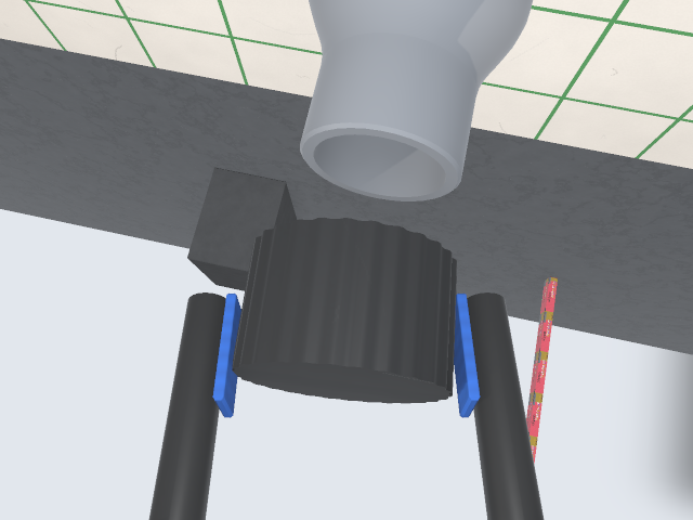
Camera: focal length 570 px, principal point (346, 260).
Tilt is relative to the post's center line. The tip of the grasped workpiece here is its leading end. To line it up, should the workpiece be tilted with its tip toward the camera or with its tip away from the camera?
Tilt it 6° with its tip toward the camera.
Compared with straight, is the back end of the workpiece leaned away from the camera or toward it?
Toward the camera
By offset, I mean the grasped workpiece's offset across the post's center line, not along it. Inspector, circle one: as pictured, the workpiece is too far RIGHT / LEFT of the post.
Left
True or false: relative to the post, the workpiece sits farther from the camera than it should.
True
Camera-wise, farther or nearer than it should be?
Farther
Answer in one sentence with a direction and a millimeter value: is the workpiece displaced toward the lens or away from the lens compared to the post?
It is displaced 6.4 mm away from the lens.
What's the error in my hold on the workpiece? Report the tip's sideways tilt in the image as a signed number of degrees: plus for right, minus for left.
-6°
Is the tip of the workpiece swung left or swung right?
It's swung left.
